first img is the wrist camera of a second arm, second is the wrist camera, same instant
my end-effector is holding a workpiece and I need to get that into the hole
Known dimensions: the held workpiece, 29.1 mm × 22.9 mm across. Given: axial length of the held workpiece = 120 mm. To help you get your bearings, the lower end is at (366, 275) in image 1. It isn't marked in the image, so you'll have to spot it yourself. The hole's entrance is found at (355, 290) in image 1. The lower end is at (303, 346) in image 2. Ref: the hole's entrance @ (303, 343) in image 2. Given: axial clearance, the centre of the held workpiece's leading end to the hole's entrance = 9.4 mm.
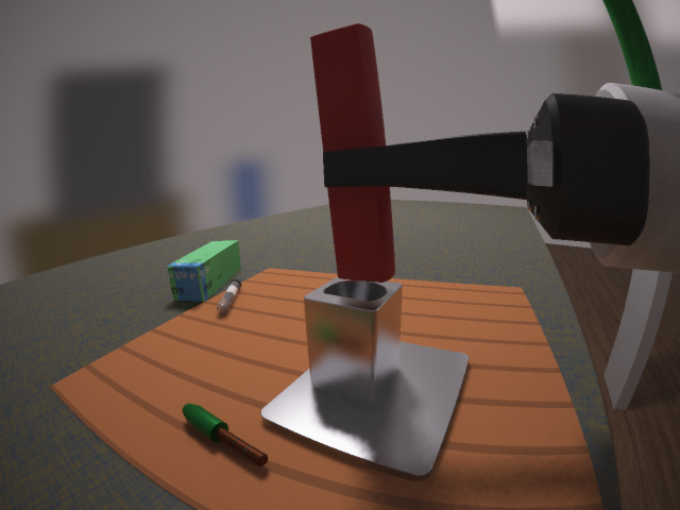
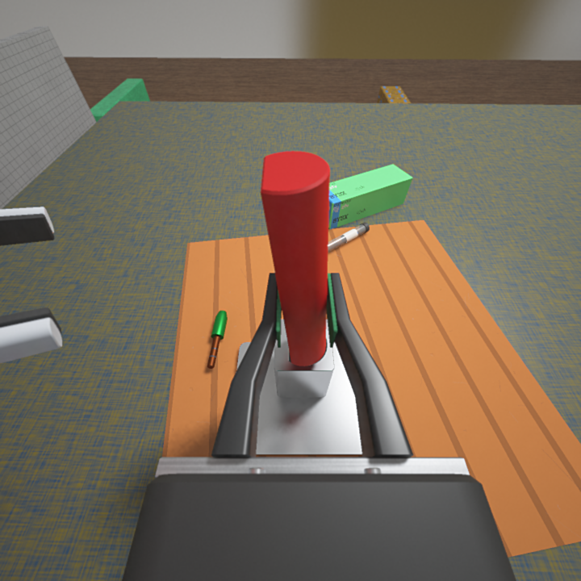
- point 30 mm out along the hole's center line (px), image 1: (354, 233)
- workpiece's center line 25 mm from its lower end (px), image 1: (362, 226)
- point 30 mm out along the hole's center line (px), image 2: (305, 320)
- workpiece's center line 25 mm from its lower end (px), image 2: (301, 325)
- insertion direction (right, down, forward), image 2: [0.00, 0.62, 0.79]
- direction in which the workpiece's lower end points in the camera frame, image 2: [0.08, 0.65, 0.76]
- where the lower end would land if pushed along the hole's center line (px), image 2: (303, 352)
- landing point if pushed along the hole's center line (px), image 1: (366, 292)
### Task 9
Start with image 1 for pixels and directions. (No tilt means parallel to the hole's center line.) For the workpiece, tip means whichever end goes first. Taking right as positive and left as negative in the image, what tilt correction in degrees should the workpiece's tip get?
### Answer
-4°
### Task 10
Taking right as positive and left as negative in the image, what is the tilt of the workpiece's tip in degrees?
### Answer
4°
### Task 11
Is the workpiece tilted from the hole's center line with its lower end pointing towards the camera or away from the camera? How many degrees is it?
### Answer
3 deg away
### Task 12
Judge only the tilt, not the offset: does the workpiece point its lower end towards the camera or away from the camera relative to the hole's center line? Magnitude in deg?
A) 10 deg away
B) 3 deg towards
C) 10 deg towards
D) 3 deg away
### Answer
D
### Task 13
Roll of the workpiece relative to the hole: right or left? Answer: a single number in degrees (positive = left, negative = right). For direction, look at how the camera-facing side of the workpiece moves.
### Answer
-1
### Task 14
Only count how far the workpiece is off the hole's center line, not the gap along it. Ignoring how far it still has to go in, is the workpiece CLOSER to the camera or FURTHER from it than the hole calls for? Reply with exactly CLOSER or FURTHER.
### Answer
CLOSER
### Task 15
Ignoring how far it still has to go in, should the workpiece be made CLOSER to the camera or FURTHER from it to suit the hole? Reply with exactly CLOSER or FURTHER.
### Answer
FURTHER
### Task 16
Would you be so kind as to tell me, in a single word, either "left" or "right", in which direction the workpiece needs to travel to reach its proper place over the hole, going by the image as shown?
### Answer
left
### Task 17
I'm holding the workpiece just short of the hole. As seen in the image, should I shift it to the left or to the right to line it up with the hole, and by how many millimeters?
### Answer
To the left, 6 mm
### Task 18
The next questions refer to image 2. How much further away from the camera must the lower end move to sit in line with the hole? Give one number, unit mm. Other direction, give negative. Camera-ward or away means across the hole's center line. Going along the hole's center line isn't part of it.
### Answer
7
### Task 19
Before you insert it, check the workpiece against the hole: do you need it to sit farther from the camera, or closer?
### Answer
Farther
